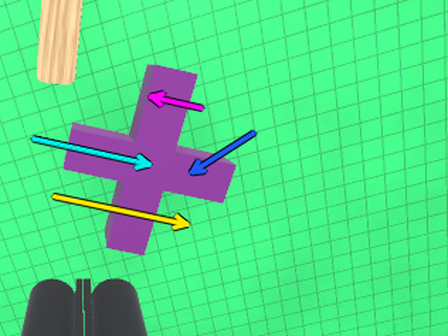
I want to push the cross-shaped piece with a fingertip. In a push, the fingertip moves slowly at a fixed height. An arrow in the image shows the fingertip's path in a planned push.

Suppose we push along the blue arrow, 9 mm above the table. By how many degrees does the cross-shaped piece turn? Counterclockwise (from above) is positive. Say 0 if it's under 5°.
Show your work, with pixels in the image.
The push goes from [253, 133] to [191, 172].
In the image, it goes mostly left.
The center of mass is at [145, 161].
The push's line passes below the center of mass.
Pushing left, below the center of mass, turns it clockwise.
Answer: -25
